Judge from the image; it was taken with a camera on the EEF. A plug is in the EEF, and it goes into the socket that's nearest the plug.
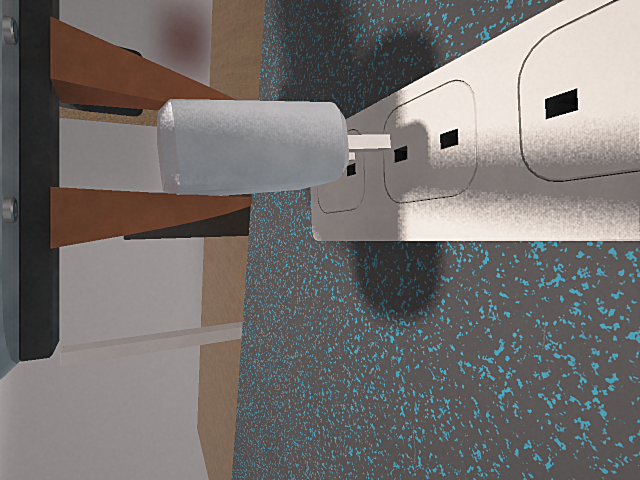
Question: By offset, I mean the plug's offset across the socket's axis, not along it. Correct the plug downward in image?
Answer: No
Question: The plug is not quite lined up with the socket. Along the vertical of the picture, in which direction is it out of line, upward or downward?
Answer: Downward
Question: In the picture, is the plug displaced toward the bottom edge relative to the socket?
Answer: Yes
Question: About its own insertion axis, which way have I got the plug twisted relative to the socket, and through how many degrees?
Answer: Clockwise, through 2 degrees.
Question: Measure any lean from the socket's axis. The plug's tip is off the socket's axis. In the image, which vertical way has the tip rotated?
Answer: Up
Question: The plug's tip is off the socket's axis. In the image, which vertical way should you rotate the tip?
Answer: Down
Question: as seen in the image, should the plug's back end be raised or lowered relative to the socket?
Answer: it should be raised.
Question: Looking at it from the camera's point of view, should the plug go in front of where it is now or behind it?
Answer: front
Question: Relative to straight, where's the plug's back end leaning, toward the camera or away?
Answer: It's leaning away from the camera.
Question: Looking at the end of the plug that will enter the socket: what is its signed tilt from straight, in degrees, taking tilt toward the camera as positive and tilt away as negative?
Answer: 3°
